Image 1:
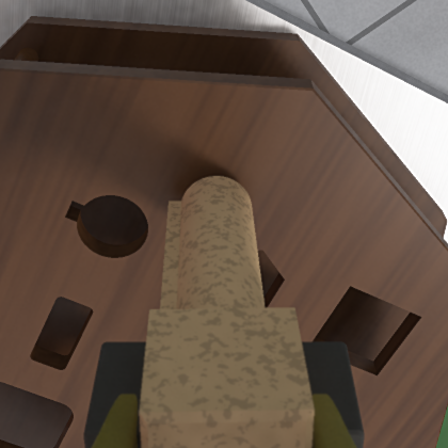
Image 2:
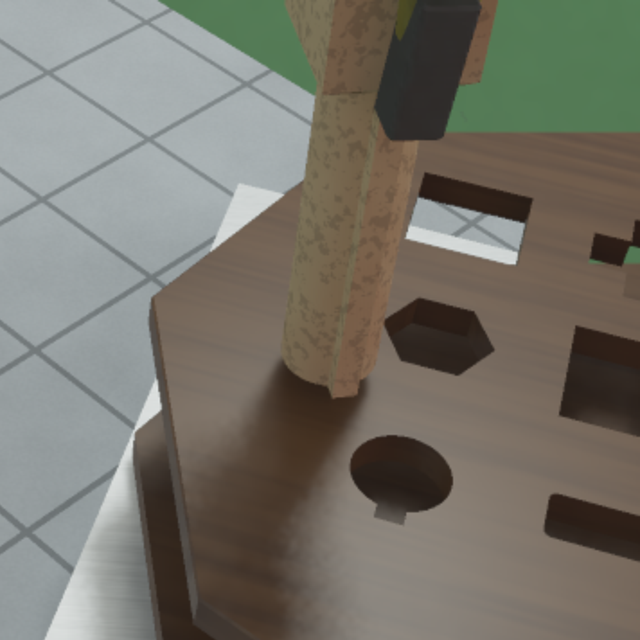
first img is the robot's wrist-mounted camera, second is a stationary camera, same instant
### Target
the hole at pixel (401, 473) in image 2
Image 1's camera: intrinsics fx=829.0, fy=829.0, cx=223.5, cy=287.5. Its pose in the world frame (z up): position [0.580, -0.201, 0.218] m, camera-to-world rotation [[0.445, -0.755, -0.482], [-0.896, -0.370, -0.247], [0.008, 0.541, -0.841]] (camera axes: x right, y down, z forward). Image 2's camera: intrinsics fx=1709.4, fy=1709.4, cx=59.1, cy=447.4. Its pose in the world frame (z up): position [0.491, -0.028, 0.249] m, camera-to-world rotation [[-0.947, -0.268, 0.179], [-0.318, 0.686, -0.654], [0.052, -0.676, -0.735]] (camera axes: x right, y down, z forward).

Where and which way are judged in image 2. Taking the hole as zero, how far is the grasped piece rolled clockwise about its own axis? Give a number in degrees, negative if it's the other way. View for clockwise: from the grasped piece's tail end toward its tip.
-26
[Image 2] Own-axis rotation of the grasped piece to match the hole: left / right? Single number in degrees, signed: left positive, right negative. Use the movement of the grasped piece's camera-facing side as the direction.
26
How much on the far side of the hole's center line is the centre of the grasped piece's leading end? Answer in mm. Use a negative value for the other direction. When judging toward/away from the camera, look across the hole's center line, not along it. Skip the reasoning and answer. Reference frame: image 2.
19
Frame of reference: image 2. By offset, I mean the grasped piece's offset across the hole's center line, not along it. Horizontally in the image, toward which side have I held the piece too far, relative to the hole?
The left.
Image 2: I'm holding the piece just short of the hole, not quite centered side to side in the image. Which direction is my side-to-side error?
Leftward.
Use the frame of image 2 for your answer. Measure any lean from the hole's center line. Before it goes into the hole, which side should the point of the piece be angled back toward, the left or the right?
It should be angled back toward the left.
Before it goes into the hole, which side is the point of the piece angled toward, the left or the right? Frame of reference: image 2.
It's angled toward the right.
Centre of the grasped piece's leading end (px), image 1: (216, 207)
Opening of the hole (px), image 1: (112, 227)
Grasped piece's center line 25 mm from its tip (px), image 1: (218, 260)
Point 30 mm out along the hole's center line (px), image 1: (96, 300)
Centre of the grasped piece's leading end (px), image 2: (327, 357)
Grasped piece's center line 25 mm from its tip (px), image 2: (347, 240)
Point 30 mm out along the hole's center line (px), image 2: (442, 335)
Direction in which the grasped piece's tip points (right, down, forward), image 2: [-0.01, 0.69, 0.73]
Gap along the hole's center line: 3 mm
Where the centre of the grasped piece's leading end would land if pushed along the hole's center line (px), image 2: (324, 370)
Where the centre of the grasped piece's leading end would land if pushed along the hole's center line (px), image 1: (216, 201)
